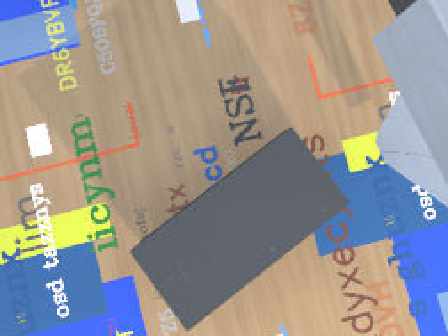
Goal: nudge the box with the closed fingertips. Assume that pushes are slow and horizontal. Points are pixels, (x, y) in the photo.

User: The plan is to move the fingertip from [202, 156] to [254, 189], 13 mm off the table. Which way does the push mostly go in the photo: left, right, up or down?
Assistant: right

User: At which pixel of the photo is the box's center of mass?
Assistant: [239, 222]

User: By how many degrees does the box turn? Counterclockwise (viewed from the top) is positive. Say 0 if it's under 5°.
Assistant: -26
